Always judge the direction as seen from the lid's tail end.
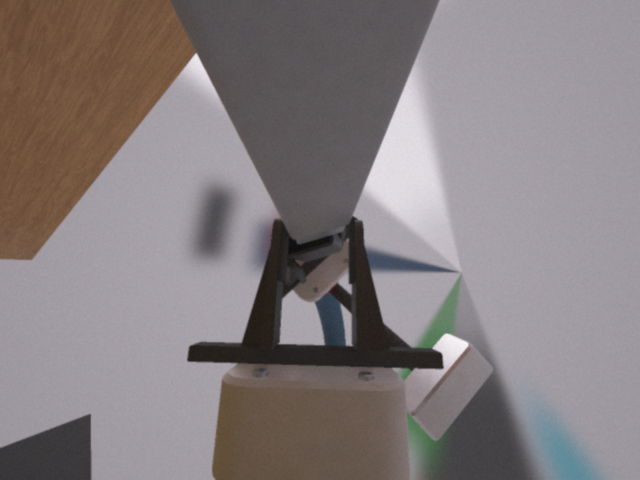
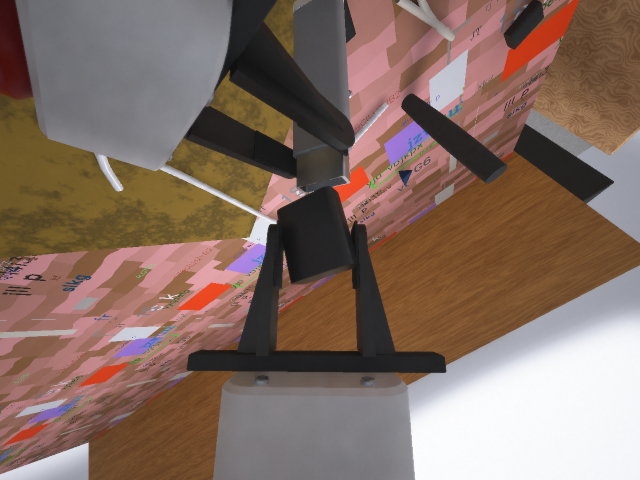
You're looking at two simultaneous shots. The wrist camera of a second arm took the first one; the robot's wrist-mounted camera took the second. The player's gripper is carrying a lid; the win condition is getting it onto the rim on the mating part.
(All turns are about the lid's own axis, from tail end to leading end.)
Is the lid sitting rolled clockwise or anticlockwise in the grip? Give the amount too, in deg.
28 deg anticlockwise

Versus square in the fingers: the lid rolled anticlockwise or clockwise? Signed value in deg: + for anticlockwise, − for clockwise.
28

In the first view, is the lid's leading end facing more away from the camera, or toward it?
Toward

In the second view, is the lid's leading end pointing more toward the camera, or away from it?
Away
